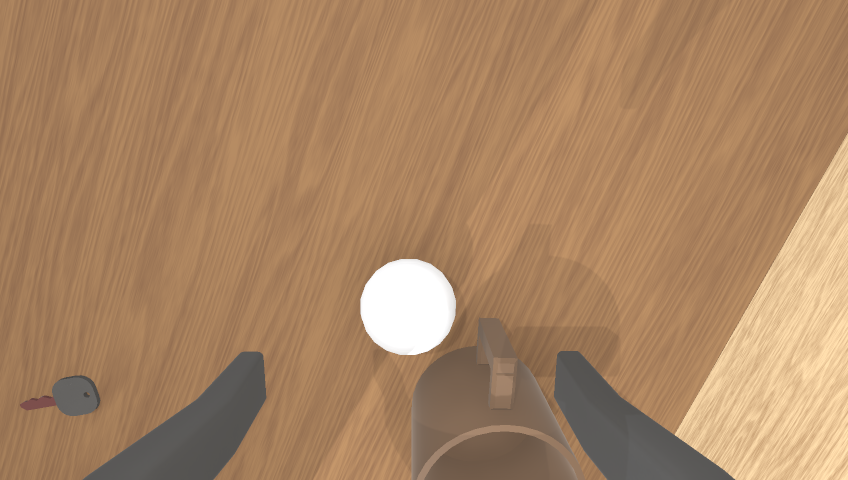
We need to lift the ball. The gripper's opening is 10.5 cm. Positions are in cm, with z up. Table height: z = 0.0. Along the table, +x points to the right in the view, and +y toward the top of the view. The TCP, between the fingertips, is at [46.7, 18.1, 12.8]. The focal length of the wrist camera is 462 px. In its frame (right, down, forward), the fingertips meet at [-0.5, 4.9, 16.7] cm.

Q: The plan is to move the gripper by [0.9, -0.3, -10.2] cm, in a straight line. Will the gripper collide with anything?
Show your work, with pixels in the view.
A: Path of the gripper's tip: [411, 376] to [428, 292]
Height above the table: 12.8 cm to 2.7 cm
Nothing is in the way.
Answer: No

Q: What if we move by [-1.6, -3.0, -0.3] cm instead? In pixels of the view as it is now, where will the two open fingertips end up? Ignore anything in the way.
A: [230, 445] and [506, 442]

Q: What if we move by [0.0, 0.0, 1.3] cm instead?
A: [252, 396] and [566, 395]

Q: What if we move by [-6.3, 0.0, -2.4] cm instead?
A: [125, 349] and [384, 349]

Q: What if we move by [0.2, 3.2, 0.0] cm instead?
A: [265, 293] and [567, 293]

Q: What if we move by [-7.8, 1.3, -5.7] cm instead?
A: [134, 293] and [358, 293]

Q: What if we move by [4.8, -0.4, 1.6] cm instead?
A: [396, 411] and [709, 409]

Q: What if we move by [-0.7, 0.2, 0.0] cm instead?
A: [243, 372] and [535, 371]
